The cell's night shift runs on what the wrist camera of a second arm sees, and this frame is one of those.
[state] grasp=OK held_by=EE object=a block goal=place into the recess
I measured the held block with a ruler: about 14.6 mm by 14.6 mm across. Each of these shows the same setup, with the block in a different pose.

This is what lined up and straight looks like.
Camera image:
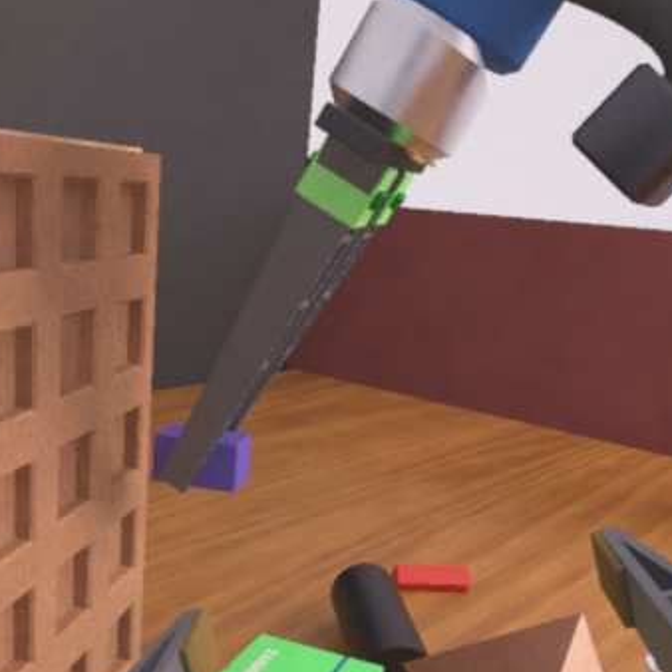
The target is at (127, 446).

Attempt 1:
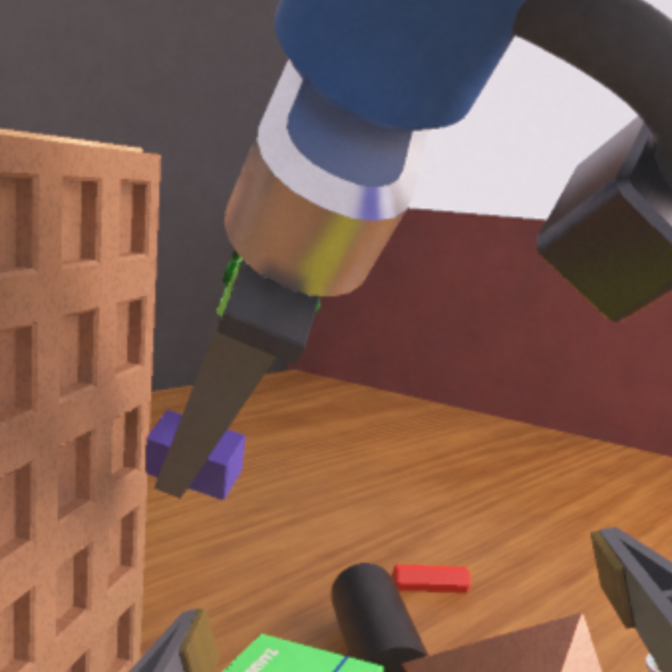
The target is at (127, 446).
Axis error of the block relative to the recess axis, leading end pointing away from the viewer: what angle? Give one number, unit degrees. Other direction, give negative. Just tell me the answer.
-2
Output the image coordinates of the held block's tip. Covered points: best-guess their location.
(155, 441)
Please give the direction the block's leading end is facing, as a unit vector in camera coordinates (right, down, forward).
[-0.93, -0.31, 0.19]

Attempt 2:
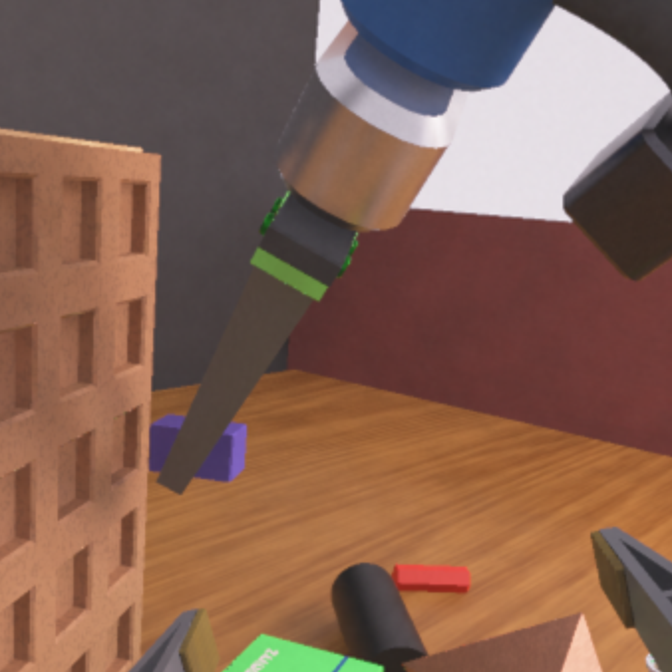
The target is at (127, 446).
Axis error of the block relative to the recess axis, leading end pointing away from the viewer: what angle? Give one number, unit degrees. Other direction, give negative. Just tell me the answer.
0
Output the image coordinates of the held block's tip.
(157, 441)
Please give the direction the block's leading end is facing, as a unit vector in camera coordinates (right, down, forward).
[-0.97, -0.13, 0.23]

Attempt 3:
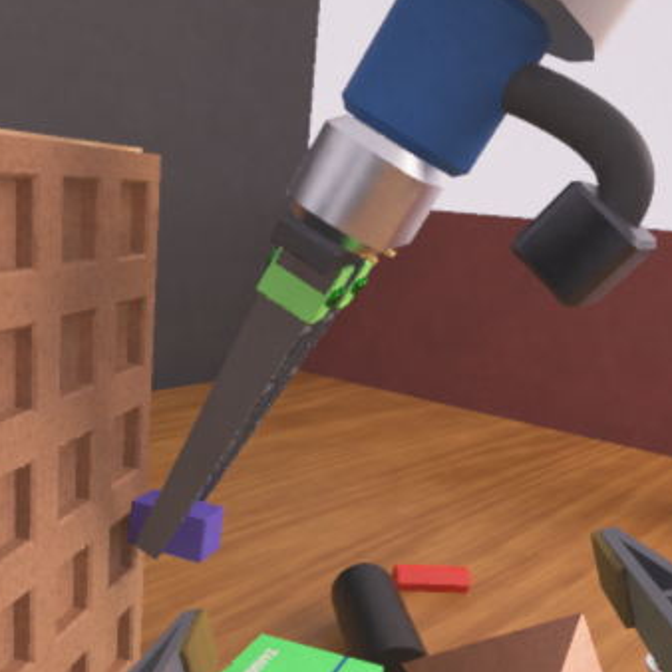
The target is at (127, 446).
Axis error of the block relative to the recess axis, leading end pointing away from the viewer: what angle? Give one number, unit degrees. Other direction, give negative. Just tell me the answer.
4
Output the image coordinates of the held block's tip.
(139, 515)
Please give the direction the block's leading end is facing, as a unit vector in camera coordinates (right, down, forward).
[-0.93, -0.21, 0.30]

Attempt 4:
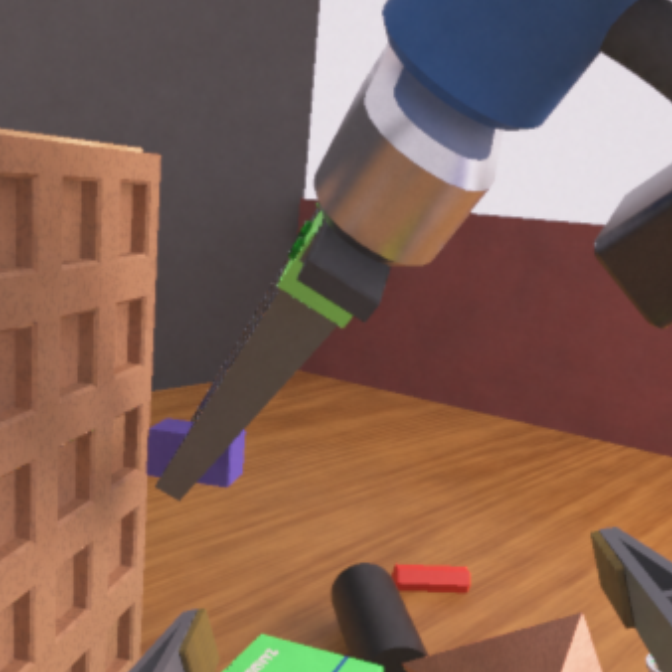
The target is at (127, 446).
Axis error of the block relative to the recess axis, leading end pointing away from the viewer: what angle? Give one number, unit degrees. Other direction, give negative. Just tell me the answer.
0
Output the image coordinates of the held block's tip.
(155, 446)
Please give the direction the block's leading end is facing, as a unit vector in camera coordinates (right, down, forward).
[-0.97, -0.13, 0.22]

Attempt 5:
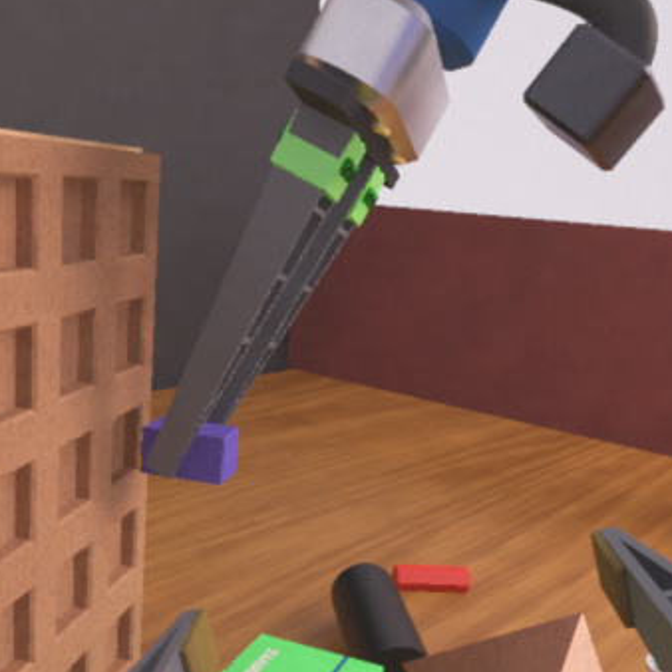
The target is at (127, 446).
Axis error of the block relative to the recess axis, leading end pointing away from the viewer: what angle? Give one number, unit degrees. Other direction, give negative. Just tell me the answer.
0
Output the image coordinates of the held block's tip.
(149, 443)
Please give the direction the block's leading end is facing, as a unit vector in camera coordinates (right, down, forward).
[-0.96, -0.14, 0.23]

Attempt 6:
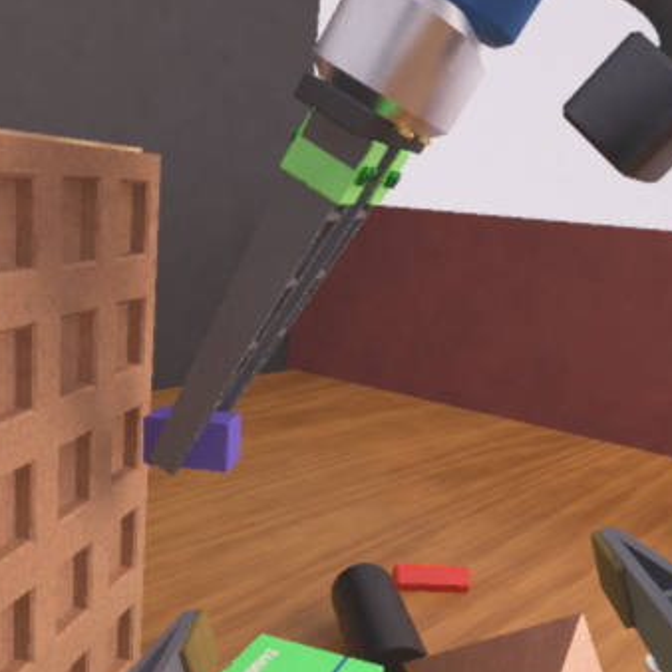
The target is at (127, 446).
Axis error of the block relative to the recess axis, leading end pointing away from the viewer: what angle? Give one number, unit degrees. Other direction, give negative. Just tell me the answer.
-1
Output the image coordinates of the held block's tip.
(150, 434)
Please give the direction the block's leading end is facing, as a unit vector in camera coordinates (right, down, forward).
[-0.98, -0.09, 0.20]
